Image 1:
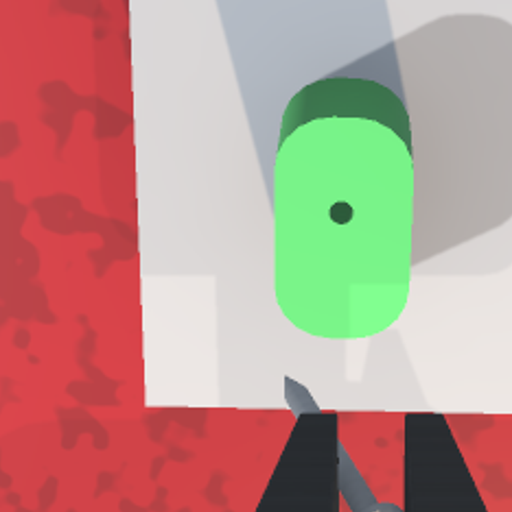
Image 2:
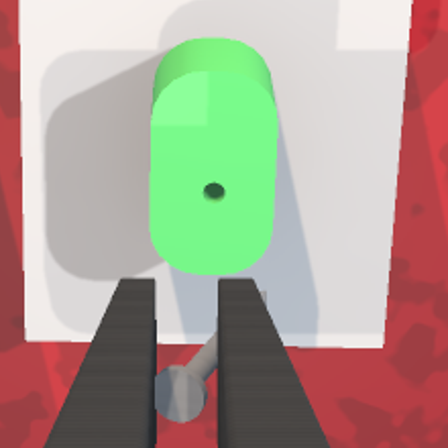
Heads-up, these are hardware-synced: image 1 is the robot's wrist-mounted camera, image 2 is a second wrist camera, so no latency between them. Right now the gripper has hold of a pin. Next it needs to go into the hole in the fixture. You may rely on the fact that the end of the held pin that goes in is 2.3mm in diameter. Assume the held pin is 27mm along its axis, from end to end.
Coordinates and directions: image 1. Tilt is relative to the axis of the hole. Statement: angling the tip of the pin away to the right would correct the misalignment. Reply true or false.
true
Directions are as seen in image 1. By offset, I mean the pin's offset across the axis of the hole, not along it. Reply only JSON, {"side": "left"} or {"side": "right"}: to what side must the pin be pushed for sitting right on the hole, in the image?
{"side": "right"}
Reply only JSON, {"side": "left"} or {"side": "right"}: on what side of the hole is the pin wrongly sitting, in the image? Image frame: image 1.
{"side": "left"}
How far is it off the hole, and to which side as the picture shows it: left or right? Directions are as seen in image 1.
4.4 mm to the left
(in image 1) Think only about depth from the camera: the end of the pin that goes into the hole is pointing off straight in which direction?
Toward the camera
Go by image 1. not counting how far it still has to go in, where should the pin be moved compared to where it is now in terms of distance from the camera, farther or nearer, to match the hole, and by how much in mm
nearer, 3.2 mm
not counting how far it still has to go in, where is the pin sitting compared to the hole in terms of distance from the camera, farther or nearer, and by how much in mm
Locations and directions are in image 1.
farther, 3.2 mm
